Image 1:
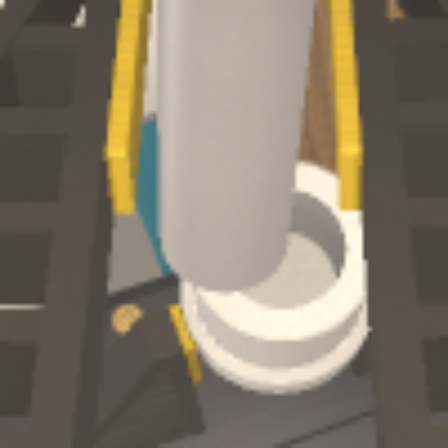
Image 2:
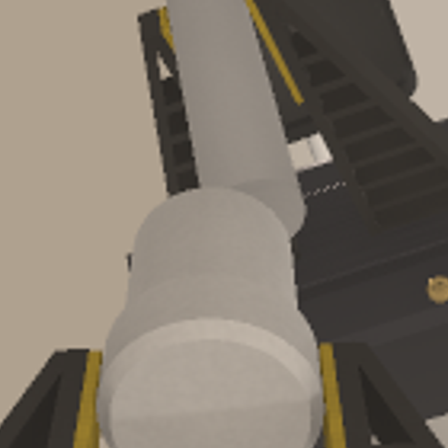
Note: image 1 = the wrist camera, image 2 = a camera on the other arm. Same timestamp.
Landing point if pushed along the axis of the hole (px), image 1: (225, 250)
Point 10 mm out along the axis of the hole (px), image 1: (285, 224)
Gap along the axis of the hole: 5.9 mm
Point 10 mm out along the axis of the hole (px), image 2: (212, 215)
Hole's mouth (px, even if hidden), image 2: (212, 256)
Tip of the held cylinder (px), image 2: (256, 217)
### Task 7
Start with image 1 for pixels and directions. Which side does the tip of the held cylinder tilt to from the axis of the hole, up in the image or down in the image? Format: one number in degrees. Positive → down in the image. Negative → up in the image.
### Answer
16
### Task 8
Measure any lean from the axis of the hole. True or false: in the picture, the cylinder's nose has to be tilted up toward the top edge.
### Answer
True
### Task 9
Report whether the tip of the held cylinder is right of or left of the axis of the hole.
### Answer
Left
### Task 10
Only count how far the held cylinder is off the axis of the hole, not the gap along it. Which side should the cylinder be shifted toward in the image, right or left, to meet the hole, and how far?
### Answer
Right, 5.5 mm
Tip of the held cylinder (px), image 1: (224, 236)
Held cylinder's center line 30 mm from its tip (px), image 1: (233, 50)
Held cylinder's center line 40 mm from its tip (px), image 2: (212, 31)
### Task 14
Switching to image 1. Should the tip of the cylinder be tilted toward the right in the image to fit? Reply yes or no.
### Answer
yes
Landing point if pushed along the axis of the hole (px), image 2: (257, 242)
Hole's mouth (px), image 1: (283, 248)
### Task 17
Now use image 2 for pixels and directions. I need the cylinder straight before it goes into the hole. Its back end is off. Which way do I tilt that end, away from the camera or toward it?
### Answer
Away from the camera.
